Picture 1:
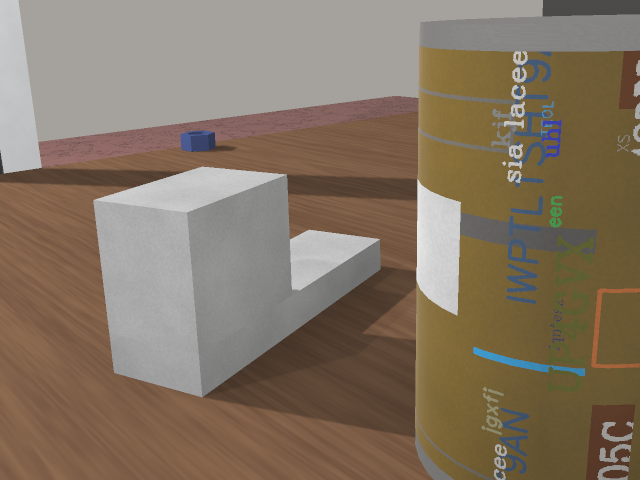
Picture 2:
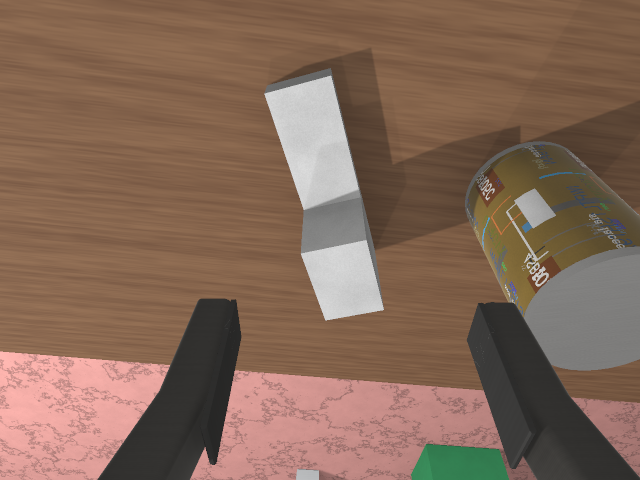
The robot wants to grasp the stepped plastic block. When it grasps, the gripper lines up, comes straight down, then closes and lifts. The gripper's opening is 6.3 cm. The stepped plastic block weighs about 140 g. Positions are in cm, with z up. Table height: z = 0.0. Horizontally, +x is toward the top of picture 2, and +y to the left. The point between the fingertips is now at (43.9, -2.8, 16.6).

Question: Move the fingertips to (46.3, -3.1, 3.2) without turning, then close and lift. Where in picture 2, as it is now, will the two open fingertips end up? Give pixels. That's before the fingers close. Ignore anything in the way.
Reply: (283, 80) and (413, 82)

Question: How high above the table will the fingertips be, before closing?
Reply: 3.2 cm

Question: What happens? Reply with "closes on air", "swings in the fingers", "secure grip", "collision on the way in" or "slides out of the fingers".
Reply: closes on air
